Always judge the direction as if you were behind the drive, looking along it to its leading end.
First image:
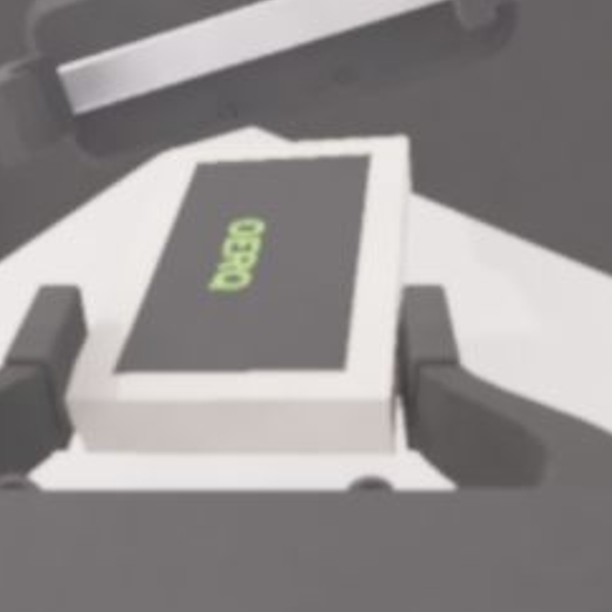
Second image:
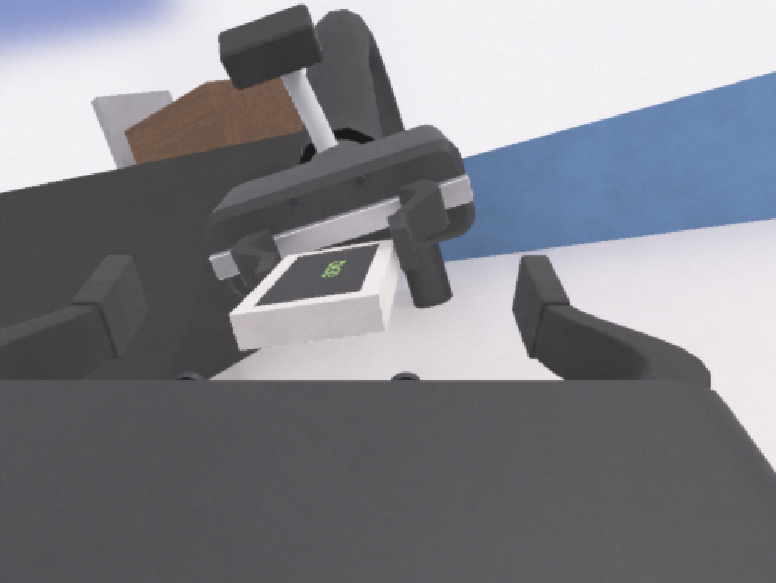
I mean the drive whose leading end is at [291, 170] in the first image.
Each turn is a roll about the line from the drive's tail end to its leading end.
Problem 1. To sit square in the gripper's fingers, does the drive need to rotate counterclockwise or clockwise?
clockwise

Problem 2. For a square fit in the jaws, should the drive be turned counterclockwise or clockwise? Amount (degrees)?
7° clockwise
